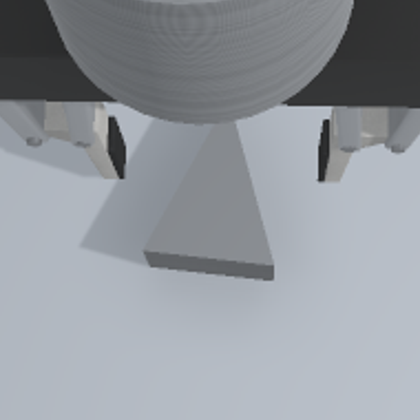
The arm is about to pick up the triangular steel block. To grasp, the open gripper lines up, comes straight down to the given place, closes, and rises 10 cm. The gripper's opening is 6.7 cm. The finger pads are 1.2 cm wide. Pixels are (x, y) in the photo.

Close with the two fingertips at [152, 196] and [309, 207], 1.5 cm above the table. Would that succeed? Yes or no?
Yes
